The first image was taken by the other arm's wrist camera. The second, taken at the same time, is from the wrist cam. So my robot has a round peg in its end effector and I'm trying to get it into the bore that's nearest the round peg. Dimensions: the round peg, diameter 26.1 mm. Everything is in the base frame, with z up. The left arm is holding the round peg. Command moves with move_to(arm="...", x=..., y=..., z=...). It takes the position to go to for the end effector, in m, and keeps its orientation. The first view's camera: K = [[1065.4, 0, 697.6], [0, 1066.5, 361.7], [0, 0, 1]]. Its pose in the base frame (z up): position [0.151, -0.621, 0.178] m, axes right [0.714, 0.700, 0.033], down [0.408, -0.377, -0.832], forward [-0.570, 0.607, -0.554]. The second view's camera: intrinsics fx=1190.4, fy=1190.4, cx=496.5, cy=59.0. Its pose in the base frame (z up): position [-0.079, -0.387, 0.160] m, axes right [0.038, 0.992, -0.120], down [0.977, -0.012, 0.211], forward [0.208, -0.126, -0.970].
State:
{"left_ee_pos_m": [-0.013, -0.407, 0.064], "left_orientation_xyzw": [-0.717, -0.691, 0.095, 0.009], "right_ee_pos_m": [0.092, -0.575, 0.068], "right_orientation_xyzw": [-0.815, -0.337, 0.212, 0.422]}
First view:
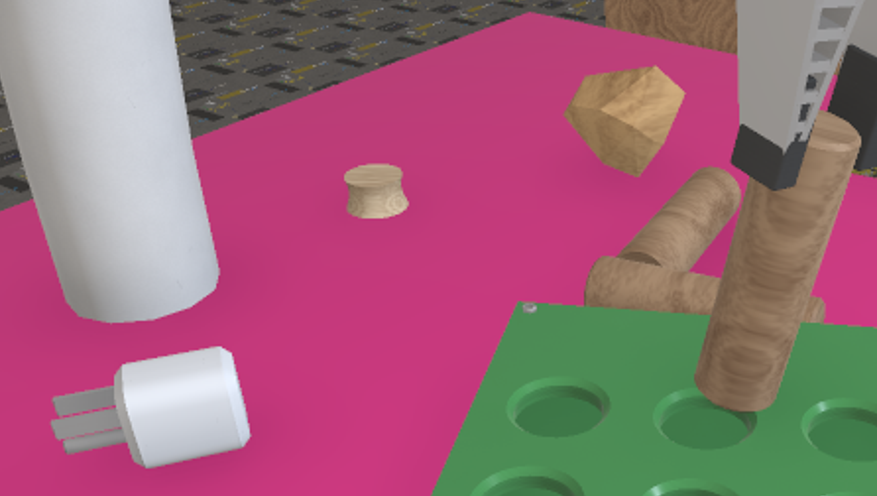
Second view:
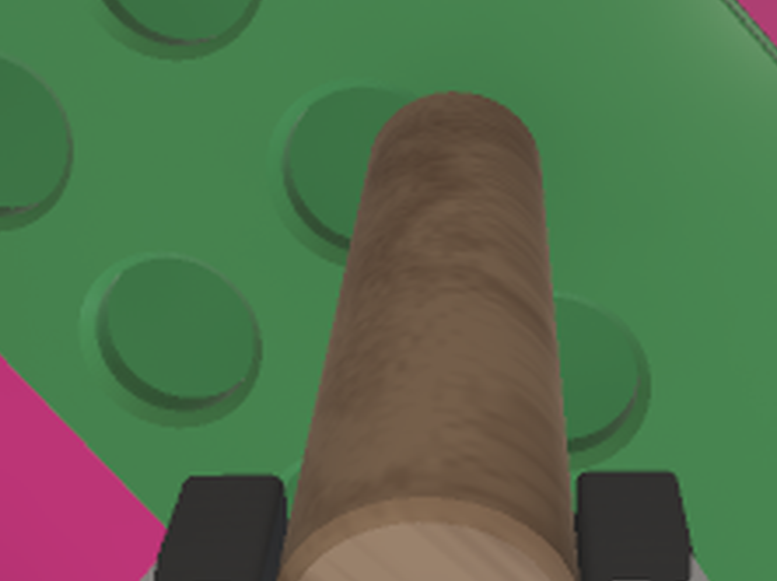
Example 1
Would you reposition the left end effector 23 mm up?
move_to(arm="left", x=-0.013, y=-0.407, z=0.087)

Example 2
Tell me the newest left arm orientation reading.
[-0.717, -0.691, 0.095, 0.009]

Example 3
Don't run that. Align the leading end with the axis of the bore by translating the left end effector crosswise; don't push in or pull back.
move_to(arm="left", x=-0.011, y=-0.422, z=0.064)
